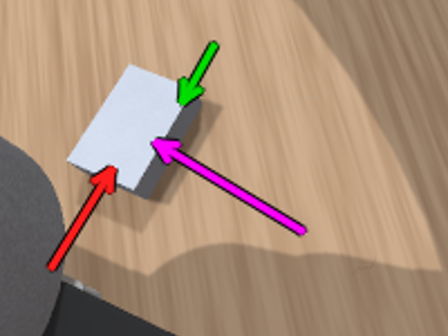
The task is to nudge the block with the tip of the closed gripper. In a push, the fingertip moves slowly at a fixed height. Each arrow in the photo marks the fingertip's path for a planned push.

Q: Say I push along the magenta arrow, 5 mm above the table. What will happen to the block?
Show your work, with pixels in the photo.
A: The push goes from (302, 230) to (157, 143).
In the photo, it goes mostly left.
The center of mass is at (138, 130).
The push's line passes through the center of mass.
Pushing left, through the center of mass, slides it with almost no turn.
Answer: It slides along with almost no turn.
